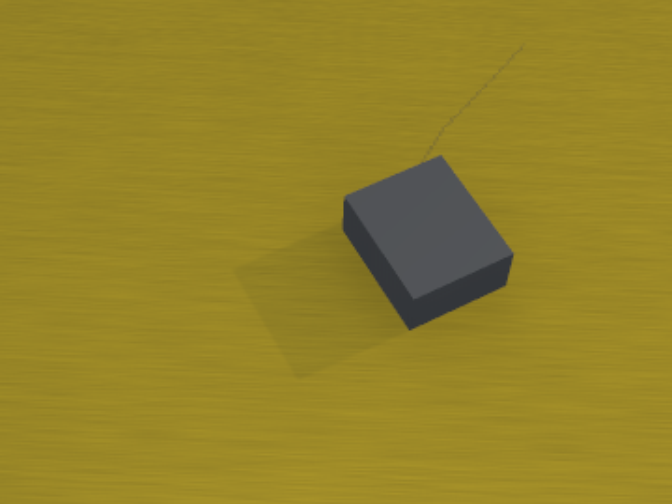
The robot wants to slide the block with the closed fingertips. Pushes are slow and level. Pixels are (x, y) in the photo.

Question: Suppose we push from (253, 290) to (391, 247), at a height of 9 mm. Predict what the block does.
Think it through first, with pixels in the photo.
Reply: In the photo, it goes mostly right.
The center of mass is at (425, 241). Projected to the push's height, it's at (426, 235).
The push's line passes through the center of mass.
Pushing right, through the center of mass, slides it with almost no turn.
Answer: It slides along with almost no turn.
